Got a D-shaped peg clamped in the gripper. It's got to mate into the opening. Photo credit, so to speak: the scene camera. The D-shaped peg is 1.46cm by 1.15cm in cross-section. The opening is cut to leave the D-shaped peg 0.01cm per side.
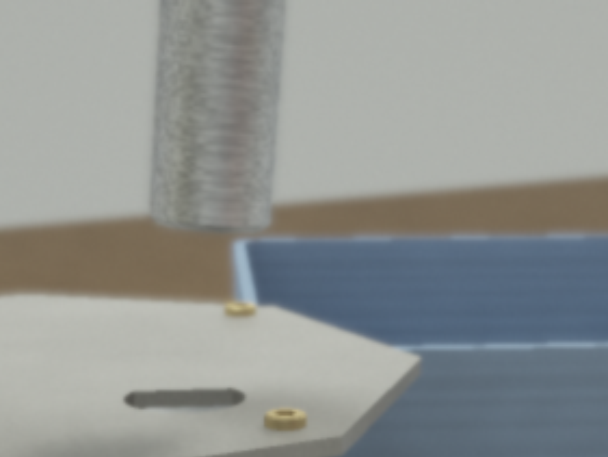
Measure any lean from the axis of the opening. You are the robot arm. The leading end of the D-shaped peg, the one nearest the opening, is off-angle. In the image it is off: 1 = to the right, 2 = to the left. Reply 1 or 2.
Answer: 2

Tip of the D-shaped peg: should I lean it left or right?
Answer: Right.

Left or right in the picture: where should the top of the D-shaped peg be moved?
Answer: Left

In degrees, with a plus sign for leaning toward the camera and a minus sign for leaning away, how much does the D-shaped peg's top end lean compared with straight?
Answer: -2°

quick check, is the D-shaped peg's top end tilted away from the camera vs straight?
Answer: yes

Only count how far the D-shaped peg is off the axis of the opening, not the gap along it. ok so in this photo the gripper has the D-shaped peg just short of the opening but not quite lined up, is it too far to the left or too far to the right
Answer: too far to the right

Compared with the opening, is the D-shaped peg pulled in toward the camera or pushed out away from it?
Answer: Pushed out

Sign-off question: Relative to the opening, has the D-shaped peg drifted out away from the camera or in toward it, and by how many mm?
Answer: Out away from the camera, 2.7 mm
